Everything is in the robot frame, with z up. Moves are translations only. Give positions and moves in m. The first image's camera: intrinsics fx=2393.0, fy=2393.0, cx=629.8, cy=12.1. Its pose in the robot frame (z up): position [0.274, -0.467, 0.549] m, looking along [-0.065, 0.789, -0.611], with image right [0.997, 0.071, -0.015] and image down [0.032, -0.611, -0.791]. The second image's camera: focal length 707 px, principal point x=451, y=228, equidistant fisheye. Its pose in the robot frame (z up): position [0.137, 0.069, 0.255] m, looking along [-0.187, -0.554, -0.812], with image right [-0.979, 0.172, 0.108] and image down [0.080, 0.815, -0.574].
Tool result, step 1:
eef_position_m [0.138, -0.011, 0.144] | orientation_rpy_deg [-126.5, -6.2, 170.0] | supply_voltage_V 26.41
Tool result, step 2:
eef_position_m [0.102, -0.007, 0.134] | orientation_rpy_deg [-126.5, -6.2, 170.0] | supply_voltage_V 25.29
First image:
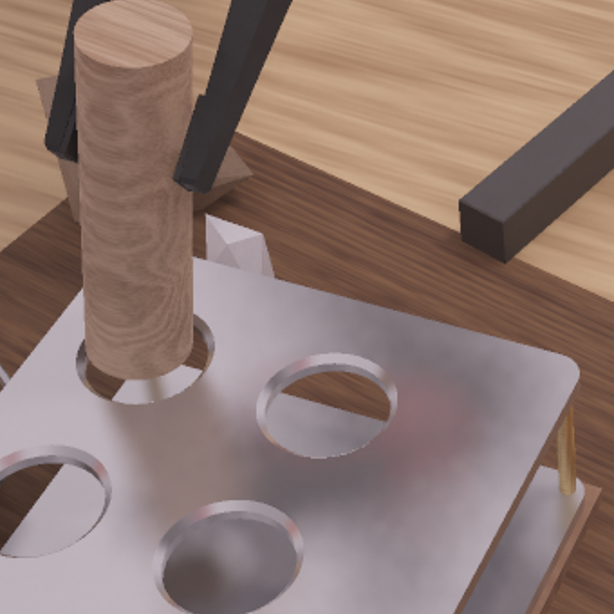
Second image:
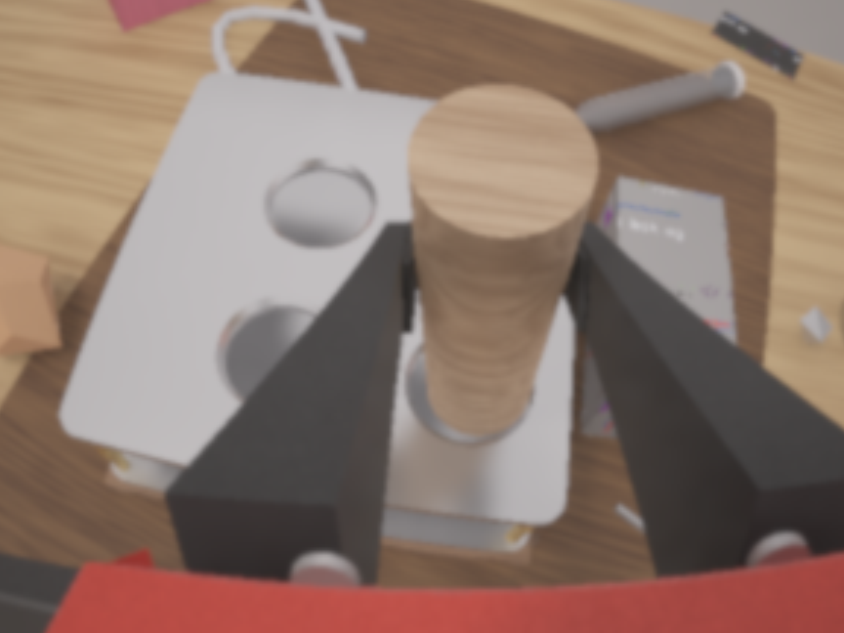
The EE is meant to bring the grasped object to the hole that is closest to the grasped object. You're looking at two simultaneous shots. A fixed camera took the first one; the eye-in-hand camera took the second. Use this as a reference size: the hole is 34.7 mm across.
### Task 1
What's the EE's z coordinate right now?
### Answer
0.134
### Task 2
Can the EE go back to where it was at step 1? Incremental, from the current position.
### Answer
[0.036, -0.004, 0.010]
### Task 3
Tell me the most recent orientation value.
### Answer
[-126.5, -6.2, 170.0]
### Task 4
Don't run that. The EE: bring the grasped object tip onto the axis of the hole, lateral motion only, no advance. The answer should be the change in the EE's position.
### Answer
[0.002, -0.002, 0.000]
